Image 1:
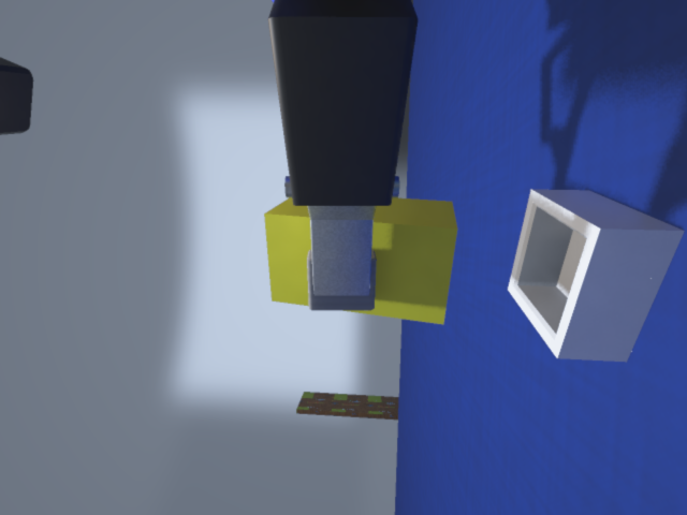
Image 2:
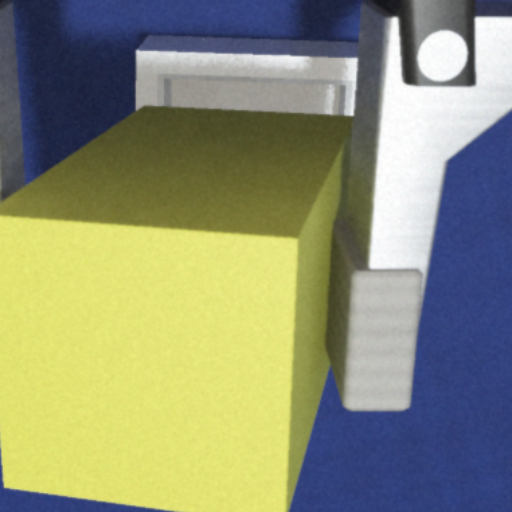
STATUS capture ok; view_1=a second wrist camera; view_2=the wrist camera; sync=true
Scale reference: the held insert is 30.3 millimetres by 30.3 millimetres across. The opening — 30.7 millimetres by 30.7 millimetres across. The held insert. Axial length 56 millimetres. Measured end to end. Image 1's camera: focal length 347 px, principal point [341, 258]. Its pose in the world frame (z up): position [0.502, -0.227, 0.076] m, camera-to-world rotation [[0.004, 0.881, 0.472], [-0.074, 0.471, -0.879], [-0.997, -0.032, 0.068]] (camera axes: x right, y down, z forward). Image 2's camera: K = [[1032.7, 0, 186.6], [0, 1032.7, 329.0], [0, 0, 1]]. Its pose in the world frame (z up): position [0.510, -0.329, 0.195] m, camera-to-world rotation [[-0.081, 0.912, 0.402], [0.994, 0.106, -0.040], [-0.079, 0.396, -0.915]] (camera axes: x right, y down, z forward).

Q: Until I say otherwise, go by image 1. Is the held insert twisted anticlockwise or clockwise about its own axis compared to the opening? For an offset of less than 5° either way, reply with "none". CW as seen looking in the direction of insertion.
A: none
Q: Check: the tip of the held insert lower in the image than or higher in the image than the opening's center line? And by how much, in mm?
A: 1.5 mm higher
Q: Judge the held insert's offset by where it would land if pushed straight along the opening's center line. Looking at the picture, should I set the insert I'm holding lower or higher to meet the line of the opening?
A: lower
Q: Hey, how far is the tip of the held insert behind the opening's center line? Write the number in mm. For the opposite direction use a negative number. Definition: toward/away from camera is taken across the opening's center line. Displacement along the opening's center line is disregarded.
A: -0.6
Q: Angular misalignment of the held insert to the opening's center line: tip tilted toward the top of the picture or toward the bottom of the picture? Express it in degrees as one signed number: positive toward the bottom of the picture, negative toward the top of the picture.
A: 4
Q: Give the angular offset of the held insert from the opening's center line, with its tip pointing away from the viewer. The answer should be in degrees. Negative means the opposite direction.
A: -9
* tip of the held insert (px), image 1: [448, 258]
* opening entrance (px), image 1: [543, 266]
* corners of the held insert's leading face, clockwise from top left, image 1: [452, 201], [457, 228], [443, 324], [441, 279]
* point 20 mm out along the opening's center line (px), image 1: [478, 264]
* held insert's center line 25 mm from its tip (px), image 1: [371, 251]
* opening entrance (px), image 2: [250, 172]
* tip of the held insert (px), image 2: [245, 214]
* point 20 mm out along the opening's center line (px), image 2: [247, 205]
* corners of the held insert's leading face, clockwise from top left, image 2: [144, 105], [356, 115], [343, 319], [147, 301]
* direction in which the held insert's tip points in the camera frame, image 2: [0.24, -0.38, 0.89]
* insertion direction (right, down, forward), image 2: [0.08, -0.40, 0.91]
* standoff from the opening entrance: 29.8 mm
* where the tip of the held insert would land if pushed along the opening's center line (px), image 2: [250, 163]
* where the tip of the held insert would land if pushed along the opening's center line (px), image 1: [544, 261]
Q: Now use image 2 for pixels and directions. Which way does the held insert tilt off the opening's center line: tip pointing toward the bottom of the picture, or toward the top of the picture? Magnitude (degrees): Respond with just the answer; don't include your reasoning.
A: 0°
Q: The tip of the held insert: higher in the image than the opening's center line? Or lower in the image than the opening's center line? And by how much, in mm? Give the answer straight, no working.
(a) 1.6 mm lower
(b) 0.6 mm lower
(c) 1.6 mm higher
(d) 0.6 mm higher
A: c
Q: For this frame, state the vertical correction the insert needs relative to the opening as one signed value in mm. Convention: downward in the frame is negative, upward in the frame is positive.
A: -1.6 mm
